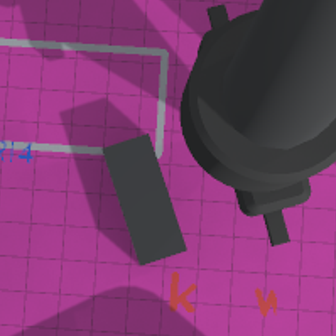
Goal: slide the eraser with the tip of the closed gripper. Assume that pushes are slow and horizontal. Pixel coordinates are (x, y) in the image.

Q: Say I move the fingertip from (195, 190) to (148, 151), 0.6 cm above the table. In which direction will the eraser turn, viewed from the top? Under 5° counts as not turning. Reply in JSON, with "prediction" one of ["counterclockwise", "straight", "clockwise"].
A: {"prediction": "counterclockwise"}
